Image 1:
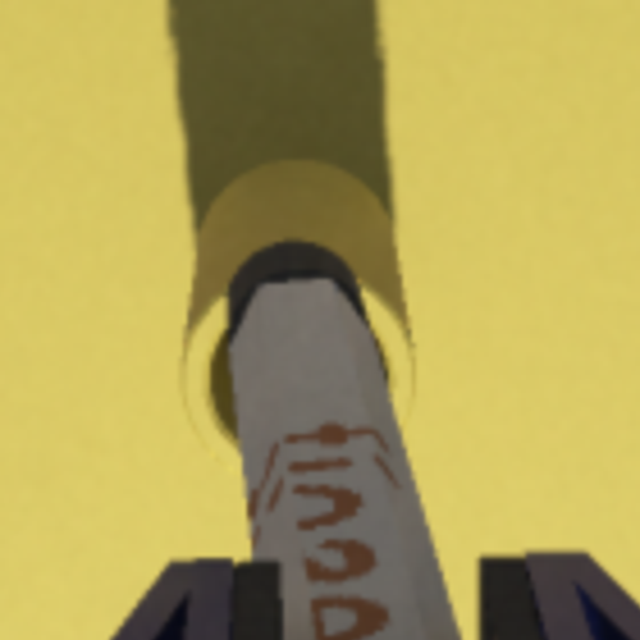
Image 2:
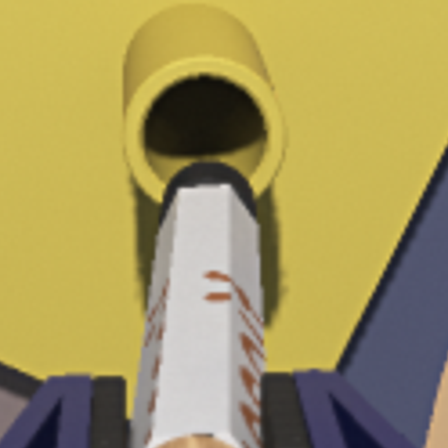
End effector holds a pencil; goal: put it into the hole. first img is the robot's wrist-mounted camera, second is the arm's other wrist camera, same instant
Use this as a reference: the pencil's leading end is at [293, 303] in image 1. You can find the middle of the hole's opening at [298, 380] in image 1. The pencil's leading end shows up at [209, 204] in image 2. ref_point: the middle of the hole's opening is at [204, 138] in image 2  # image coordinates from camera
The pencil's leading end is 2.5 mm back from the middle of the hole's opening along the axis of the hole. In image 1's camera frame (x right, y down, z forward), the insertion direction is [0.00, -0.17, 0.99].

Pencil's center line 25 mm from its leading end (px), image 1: [313, 404]
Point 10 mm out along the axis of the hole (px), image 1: [299, 419]
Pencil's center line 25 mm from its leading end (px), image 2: [206, 267]
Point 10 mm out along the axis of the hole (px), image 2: [208, 159]
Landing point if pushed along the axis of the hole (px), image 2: [208, 198]
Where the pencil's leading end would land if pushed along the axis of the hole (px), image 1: [292, 294]
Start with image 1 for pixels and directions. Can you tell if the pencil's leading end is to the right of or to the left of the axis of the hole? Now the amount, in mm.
0.4 mm left
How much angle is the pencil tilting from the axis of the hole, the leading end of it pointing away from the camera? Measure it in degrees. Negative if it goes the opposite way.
-1
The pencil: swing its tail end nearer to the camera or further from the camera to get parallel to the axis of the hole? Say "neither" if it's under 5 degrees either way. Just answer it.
neither
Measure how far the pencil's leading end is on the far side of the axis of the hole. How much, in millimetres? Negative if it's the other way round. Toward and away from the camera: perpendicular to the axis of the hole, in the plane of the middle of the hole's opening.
-6.9
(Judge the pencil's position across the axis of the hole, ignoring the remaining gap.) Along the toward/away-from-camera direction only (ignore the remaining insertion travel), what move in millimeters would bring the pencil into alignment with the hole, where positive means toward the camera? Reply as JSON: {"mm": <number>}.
{"mm": -6.9}
